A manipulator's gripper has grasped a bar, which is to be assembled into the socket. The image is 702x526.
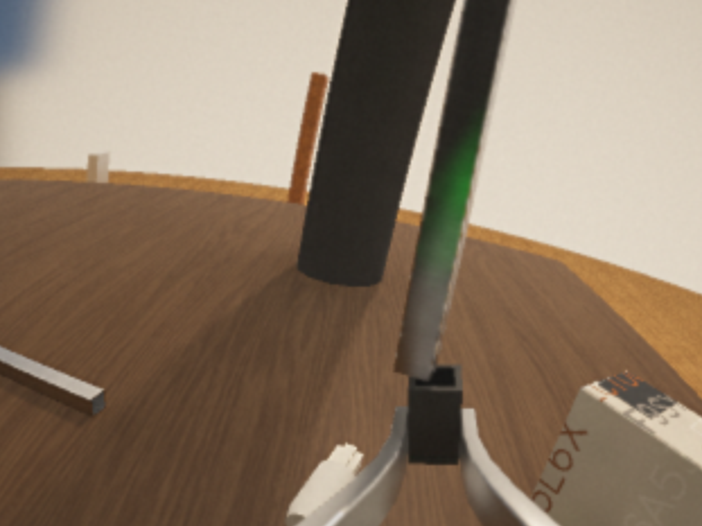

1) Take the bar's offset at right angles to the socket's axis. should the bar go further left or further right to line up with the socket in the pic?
further right

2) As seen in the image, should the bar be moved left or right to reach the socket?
Right

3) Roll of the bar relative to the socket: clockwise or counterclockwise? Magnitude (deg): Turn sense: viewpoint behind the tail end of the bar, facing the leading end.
Hard to tell from this view: somewhere between 20° clockwise and 9° counterclockwise. A closer look or another angle would help.

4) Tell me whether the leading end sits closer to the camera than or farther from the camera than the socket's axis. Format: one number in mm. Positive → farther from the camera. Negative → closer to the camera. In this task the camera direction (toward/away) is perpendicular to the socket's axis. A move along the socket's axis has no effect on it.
2.5

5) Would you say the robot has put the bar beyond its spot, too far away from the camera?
Yes

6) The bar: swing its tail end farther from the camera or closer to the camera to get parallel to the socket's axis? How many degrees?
Farther, 1°

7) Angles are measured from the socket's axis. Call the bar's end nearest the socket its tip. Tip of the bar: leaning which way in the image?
Left

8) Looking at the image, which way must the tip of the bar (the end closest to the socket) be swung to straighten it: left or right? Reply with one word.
right

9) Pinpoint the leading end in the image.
(415, 368)

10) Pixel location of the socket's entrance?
(435, 376)

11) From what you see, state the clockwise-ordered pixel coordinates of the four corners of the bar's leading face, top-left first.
(402, 355), (437, 364), (429, 381), (392, 371)

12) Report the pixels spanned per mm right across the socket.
3.8

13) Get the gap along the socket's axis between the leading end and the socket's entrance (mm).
1.1 mm

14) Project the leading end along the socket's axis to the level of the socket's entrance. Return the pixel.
(415, 371)

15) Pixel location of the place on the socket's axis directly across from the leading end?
(435, 372)
